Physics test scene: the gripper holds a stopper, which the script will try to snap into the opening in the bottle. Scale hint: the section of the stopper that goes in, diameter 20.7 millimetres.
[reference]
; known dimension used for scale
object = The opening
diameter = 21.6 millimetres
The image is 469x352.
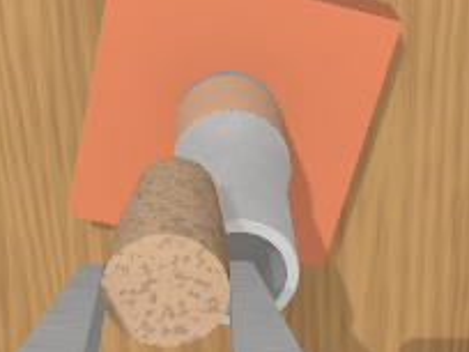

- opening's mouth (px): [238, 275]
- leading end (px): [176, 193]
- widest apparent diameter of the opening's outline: 98 px
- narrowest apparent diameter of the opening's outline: 84 px
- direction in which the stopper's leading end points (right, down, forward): [-0.07, -0.46, 0.89]
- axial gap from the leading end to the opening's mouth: 2 mm
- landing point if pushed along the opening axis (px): [176, 189]

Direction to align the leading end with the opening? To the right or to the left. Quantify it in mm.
right, 13 mm

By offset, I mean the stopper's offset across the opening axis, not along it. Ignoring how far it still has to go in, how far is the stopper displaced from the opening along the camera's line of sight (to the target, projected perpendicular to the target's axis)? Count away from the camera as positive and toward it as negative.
-21 mm

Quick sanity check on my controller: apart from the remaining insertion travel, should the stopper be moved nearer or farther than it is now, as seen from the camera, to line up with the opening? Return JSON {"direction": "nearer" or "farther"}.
{"direction": "farther"}

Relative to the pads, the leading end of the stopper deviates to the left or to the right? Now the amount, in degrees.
right, 1°

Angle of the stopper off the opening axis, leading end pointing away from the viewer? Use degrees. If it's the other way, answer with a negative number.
1
